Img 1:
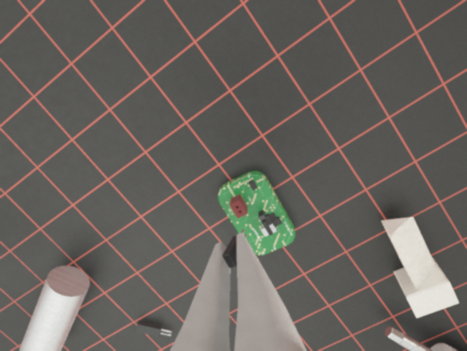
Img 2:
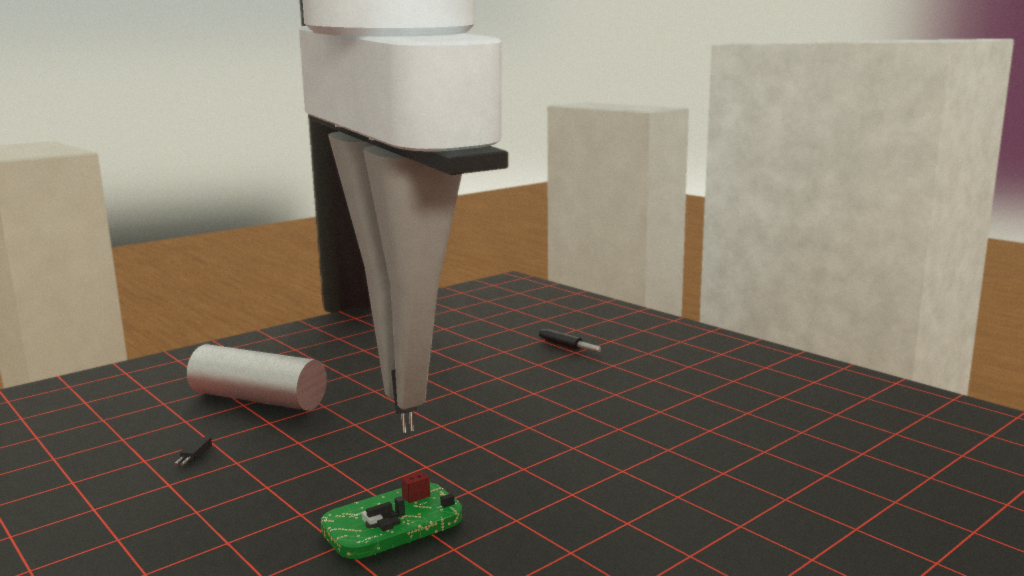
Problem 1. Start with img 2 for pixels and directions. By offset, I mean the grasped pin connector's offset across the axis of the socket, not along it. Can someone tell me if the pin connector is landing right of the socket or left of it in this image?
It's landing left of it.

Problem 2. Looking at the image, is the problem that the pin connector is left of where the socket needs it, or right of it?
It's left of it.

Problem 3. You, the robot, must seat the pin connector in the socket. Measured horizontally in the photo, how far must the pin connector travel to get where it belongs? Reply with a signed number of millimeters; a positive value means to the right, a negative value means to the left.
+2 mm

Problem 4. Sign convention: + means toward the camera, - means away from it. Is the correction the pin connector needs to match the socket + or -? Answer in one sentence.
The correction is -.

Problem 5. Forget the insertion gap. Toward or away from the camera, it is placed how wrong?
Too much toward the camera

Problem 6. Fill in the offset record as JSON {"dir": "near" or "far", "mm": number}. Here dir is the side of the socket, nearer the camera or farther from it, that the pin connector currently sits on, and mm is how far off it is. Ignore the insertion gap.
{"dir": "near", "mm": 5}

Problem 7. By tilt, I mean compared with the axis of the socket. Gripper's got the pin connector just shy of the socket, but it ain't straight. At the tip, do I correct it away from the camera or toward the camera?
Away

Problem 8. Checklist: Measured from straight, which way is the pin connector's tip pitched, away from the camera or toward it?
The tip is pitched 15.5° toward the camera.
